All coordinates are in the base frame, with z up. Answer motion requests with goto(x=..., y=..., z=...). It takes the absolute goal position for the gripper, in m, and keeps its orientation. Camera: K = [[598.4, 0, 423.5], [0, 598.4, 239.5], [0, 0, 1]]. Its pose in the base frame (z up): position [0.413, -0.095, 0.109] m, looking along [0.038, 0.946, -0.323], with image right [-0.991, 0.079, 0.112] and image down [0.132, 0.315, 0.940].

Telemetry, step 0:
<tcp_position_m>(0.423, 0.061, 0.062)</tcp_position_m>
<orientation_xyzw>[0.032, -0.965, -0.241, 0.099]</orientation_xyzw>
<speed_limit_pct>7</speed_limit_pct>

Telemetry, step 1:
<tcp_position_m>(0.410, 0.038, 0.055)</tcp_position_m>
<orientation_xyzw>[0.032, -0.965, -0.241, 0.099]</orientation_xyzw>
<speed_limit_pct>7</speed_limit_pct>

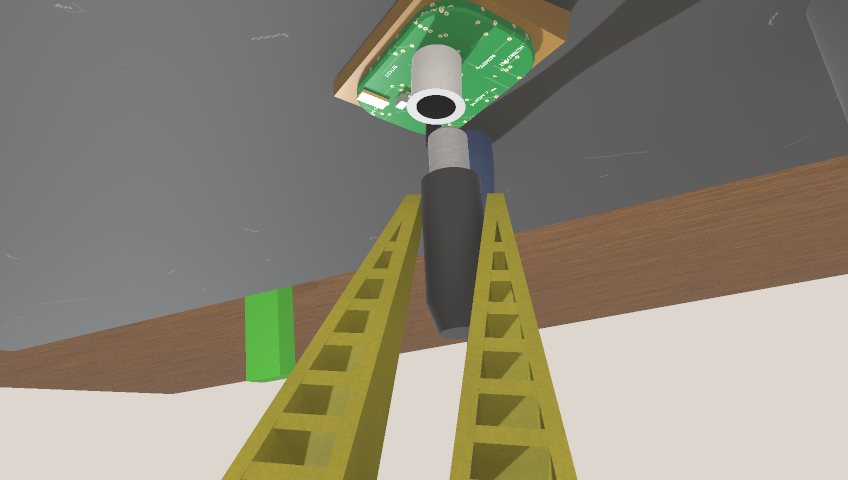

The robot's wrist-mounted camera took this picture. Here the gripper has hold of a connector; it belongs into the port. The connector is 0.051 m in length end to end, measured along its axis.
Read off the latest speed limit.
7%
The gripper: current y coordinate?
0.038
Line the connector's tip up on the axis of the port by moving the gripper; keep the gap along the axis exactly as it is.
goto(x=0.413, y=0.041, z=0.055)
